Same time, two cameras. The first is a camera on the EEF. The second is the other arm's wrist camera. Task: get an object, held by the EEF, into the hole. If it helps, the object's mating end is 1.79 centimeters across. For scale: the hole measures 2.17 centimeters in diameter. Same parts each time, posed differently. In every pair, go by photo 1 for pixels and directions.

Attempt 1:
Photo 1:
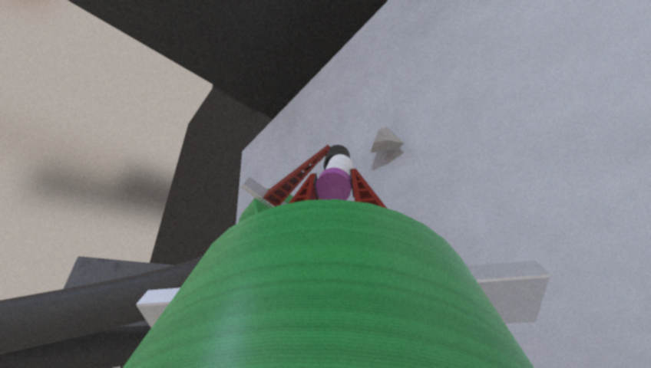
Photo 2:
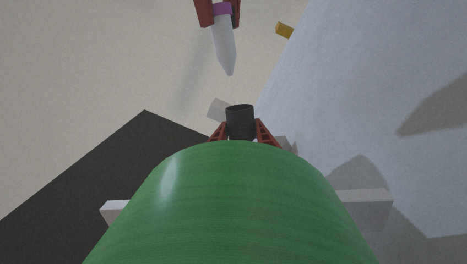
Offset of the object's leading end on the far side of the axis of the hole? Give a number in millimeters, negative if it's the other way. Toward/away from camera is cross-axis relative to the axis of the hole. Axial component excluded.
-17.1

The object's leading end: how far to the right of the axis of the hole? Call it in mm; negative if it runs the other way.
4.9

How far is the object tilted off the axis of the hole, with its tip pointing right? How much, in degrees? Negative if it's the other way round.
5.3

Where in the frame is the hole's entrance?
(336, 166)

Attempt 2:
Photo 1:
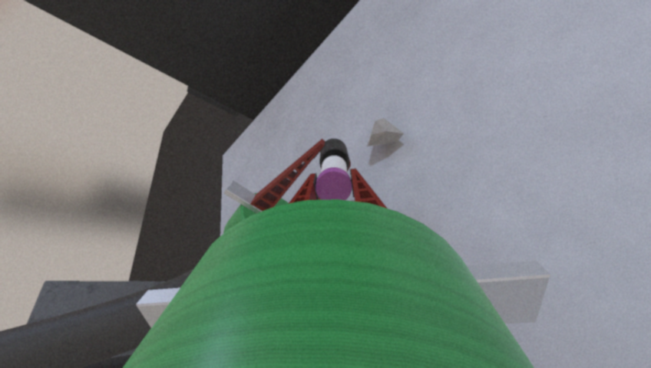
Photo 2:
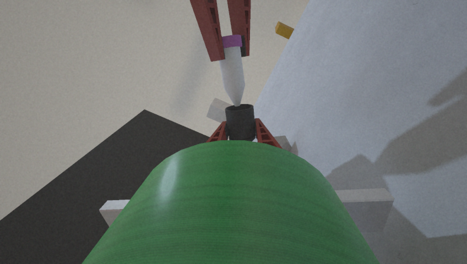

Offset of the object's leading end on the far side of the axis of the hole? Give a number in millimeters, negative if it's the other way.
-1.8

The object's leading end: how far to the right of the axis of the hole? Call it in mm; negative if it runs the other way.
-0.2

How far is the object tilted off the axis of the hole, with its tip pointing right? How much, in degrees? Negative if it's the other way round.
1.7

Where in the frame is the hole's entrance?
(334, 162)

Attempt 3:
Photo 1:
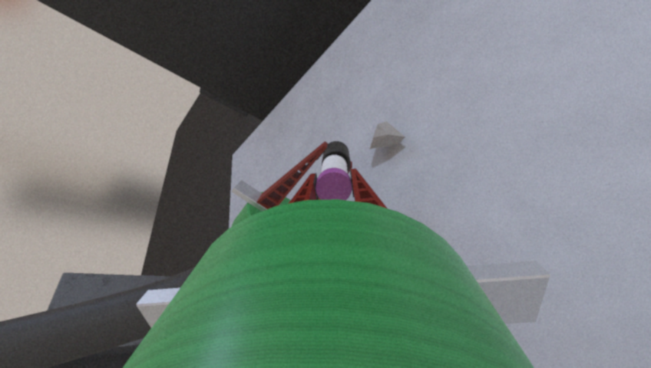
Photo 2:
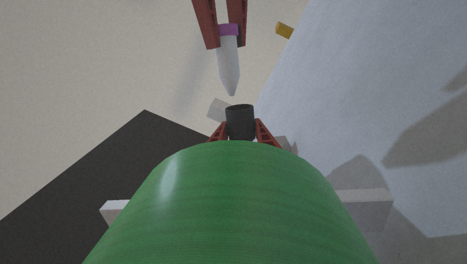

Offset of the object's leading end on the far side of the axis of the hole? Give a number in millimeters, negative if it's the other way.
-7.3

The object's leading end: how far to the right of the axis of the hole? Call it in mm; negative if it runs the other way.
-1.3

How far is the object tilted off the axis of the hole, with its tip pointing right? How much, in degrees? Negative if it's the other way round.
0.0

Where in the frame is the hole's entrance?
(336, 163)

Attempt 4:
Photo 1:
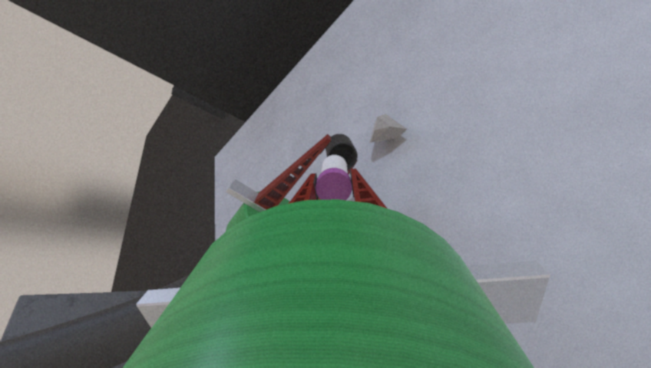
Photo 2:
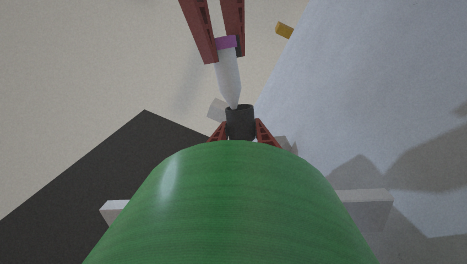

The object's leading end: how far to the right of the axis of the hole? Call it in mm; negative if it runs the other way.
-6.4

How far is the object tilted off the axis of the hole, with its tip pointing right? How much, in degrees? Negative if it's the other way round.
5.1

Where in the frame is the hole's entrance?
(342, 157)
